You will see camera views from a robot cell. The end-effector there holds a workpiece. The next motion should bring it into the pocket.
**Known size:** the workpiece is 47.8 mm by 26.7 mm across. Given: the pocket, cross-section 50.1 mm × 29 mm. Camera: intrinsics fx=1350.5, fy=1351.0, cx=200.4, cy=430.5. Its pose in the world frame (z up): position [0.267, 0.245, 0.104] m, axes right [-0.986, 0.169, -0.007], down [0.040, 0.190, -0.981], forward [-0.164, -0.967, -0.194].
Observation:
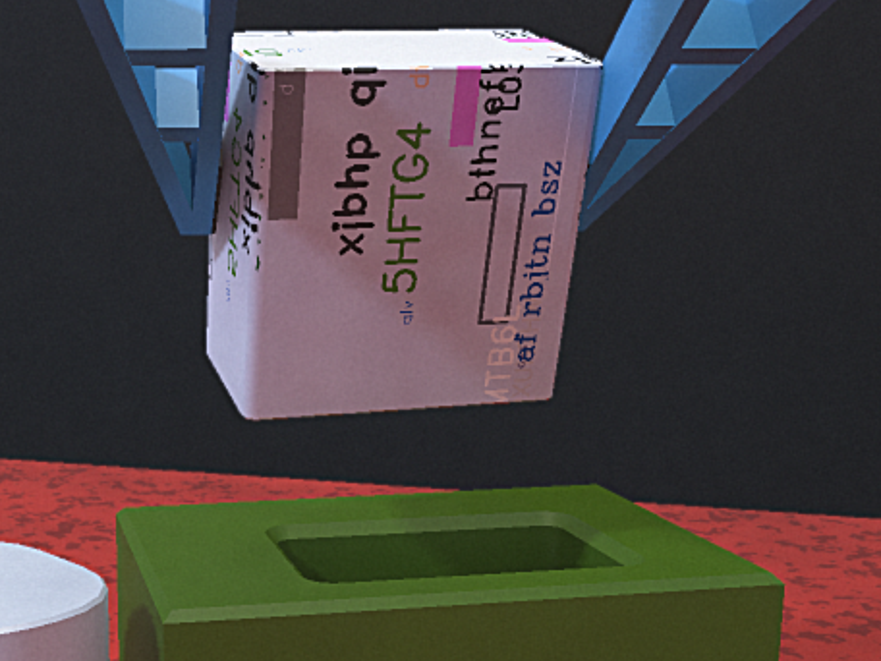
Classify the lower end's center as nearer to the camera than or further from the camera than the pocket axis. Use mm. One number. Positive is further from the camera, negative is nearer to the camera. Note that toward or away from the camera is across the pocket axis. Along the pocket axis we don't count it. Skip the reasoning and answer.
-3.7
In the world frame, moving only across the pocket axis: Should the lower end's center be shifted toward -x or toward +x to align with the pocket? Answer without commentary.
-x
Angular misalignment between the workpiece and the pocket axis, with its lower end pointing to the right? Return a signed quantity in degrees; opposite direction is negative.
-4
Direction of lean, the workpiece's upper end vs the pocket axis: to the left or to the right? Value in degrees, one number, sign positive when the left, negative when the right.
-4
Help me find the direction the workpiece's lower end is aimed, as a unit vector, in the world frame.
[-0.01, -0.26, -0.97]
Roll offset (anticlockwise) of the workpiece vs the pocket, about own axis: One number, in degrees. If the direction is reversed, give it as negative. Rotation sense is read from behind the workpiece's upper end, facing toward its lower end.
3
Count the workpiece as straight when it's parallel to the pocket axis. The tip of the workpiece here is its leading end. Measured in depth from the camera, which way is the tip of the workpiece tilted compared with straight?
Away from the camera
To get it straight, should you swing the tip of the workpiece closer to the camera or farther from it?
closer
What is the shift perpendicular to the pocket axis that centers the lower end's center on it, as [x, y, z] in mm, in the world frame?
[-12.5, 0.3, 0.0]
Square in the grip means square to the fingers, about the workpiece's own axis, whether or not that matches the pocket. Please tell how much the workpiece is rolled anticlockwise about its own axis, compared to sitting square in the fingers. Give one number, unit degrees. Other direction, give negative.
9
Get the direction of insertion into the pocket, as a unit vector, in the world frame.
[0.00, 0.00, -1.00]
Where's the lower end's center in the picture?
[374, 374]
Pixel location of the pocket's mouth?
[447, 544]
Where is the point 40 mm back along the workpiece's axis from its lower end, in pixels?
[397, 113]
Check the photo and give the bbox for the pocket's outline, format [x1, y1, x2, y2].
[273, 513, 638, 580]
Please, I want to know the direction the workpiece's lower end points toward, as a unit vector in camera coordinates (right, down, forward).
[-0.03, 0.90, 0.44]
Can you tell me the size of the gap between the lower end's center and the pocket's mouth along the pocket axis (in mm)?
27.6 mm
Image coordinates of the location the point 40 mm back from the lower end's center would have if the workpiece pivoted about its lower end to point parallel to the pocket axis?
[379, 107]
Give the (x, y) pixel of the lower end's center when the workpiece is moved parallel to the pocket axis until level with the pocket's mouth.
[371, 547]
